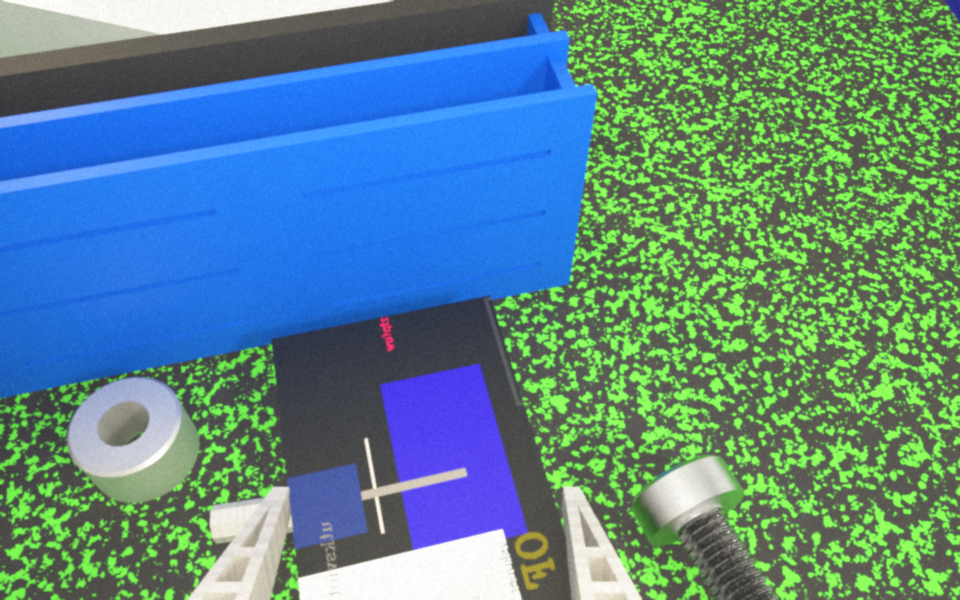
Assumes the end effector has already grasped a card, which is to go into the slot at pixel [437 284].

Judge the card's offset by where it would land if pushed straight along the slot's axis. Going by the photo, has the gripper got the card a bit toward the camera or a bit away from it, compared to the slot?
A bit toward the camera, 4.5 mm.

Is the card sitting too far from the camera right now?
No

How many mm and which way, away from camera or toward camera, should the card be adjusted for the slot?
4.5 mm away from the camera.

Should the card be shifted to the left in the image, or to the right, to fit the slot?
It should be shifted to the right.

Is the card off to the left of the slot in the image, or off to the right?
It's off to the left.
